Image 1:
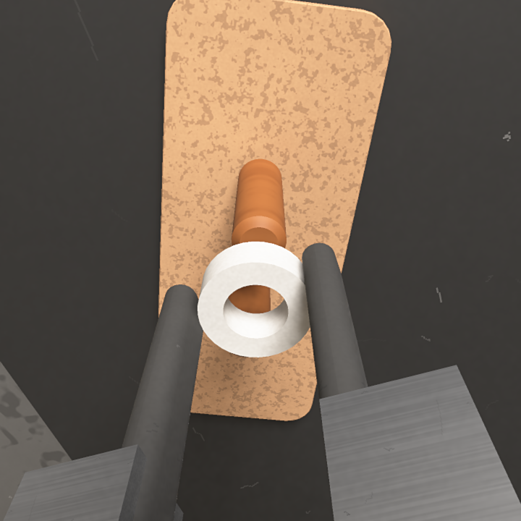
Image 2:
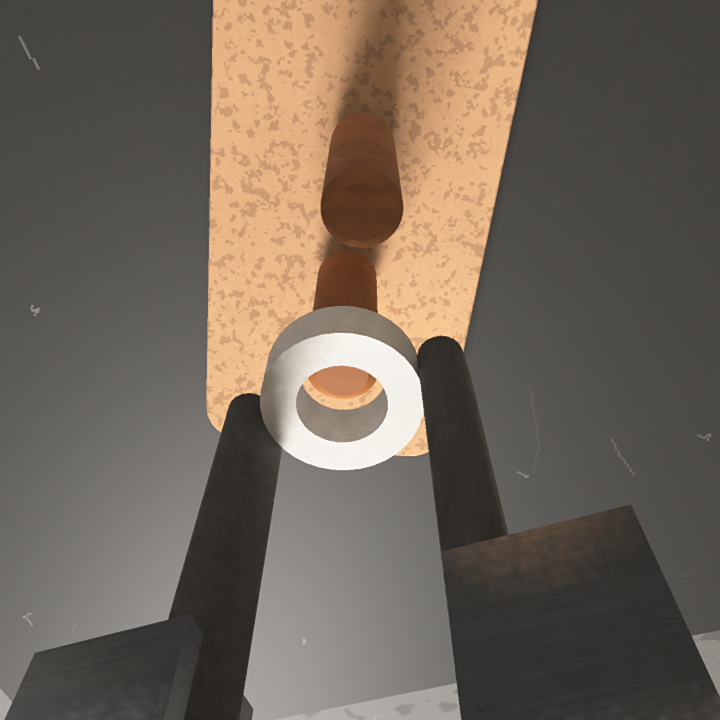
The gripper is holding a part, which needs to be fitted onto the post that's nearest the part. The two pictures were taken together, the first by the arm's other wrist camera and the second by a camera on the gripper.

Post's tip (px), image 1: [258, 244]
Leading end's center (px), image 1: [256, 288]
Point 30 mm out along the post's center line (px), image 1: [257, 333]
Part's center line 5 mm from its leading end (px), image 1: [255, 303]
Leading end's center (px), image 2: [343, 373]
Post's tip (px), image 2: [342, 373]
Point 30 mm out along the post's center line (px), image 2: [335, 501]
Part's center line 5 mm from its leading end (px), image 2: [342, 392]
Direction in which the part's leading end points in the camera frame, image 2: [0.00, -0.49, 0.87]
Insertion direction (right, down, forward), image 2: [0.00, -0.49, 0.87]
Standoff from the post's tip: 8.8 mm
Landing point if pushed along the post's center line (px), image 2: [344, 344]
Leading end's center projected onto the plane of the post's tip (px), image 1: [256, 266]
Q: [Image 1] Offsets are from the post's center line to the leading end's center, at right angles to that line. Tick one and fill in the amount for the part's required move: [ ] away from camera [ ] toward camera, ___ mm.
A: Toward camera, 5.3 mm
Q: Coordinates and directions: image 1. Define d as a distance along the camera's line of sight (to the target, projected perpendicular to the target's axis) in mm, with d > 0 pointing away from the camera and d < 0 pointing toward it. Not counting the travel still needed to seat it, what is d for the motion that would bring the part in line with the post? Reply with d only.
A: -5.3
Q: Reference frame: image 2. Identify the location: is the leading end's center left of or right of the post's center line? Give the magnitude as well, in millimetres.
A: Right, 0.2 mm
